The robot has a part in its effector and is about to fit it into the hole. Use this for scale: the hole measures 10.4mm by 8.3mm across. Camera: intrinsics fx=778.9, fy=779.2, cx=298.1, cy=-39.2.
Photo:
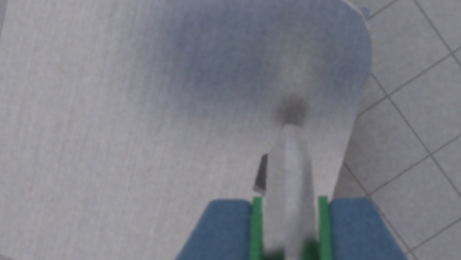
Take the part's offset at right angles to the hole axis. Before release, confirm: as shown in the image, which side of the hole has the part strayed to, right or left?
Right
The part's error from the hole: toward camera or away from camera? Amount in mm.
Toward camera, 11.5 mm.
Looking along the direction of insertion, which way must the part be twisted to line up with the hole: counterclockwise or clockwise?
counterclockwise
